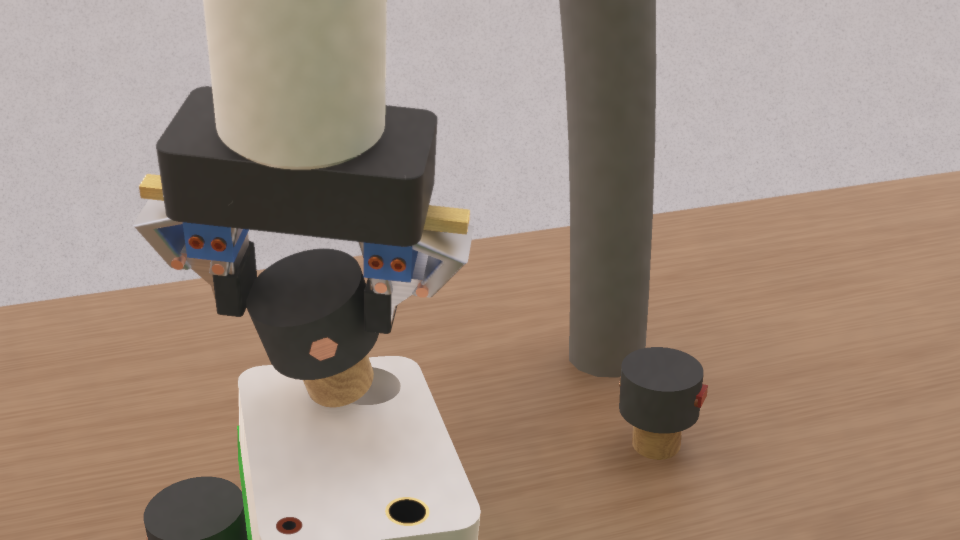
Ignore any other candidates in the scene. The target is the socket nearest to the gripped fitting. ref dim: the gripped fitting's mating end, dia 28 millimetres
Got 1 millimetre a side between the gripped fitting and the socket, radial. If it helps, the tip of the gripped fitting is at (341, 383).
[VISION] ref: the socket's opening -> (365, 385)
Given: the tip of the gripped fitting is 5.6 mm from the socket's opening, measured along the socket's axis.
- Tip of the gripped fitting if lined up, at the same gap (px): (365, 373)
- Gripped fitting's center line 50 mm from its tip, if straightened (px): (344, 275)
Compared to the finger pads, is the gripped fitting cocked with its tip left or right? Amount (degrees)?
Right, 15°
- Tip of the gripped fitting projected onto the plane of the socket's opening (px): (341, 394)
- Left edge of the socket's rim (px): (329, 384)
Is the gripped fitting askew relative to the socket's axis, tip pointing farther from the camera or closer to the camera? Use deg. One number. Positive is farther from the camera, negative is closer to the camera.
+12
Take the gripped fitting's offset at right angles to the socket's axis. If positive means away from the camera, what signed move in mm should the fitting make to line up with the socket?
+8 mm
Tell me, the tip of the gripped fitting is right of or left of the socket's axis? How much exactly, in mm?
Left, 10 mm
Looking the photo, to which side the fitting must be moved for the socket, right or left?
Right
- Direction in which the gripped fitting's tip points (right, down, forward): [0.19, 0.76, 0.62]
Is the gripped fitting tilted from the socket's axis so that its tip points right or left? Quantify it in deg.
Right, 17°
